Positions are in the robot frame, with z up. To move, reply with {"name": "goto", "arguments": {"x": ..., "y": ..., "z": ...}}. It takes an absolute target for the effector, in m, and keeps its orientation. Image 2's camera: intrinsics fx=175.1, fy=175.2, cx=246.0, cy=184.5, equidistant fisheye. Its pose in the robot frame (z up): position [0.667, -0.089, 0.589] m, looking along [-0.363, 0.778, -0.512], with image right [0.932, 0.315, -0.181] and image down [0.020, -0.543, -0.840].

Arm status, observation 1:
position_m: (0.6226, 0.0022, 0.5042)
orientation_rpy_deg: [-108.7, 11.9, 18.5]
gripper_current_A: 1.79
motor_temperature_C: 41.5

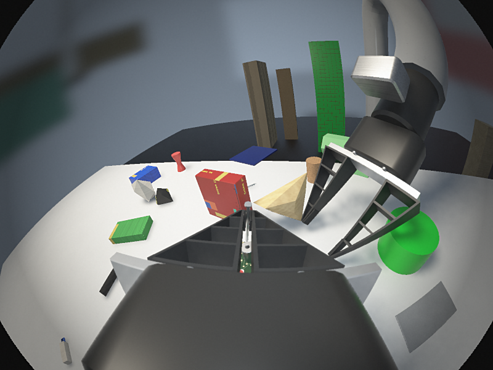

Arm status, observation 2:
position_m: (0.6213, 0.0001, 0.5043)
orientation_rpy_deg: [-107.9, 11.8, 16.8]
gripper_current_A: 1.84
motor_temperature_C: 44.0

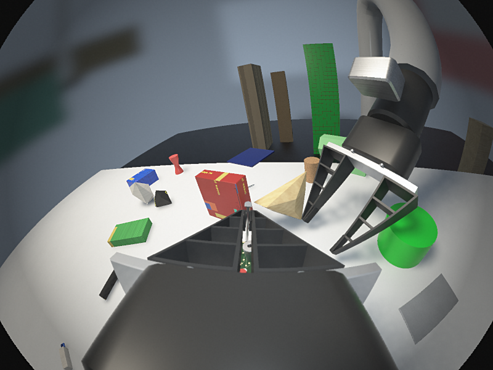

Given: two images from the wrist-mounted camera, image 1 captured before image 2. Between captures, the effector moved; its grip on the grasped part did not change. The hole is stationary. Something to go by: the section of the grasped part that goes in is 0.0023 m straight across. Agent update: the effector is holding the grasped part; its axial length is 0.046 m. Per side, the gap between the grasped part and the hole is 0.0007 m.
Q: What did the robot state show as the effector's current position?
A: (0.6213, 0.0001, 0.5043)
